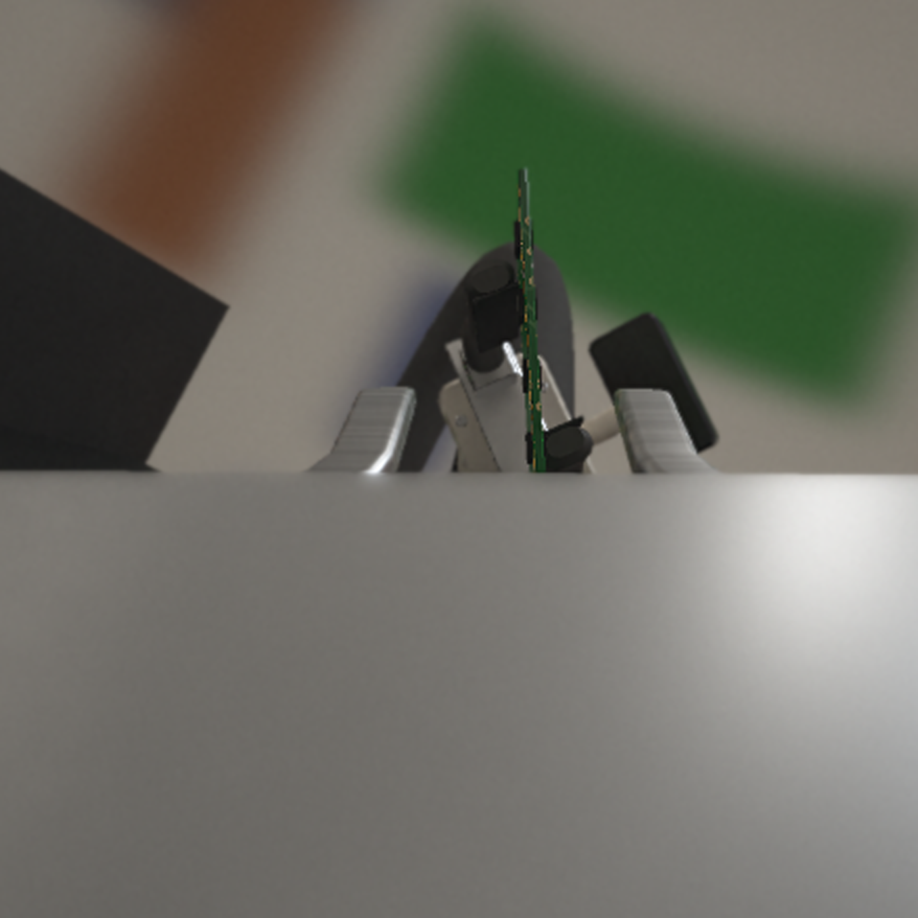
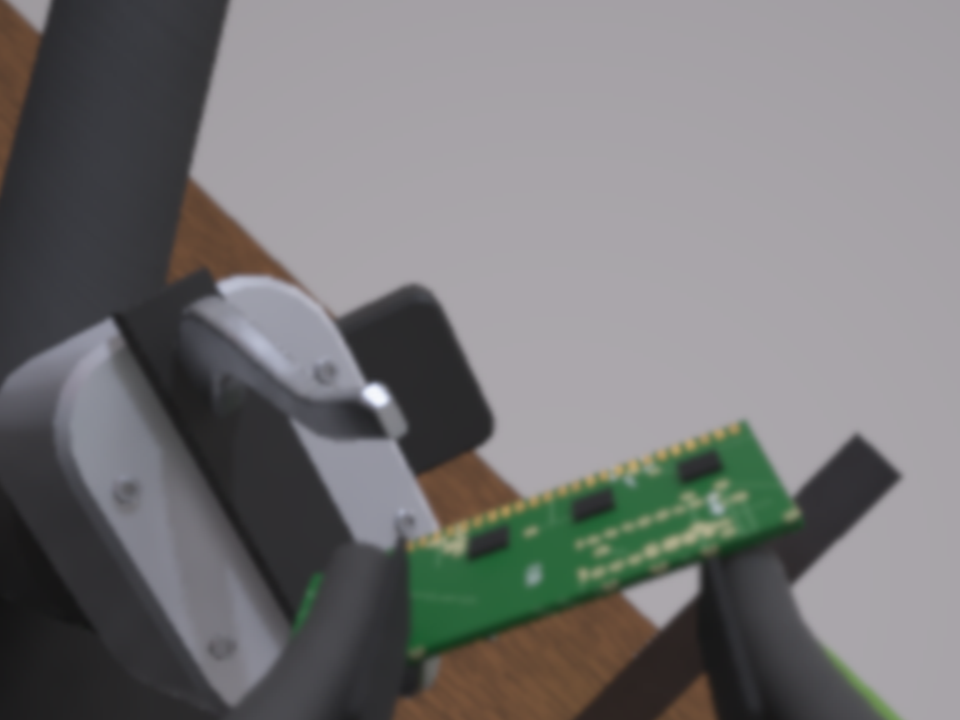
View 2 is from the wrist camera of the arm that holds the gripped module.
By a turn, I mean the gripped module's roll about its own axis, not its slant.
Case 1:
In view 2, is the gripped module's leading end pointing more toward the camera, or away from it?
away
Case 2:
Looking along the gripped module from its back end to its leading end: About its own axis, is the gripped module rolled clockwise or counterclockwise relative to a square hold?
counterclockwise
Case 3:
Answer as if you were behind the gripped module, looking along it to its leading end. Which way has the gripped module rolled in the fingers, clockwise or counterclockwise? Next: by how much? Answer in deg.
21° counterclockwise
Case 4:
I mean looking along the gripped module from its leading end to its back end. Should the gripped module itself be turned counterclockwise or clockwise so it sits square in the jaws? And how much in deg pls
21° counterclockwise
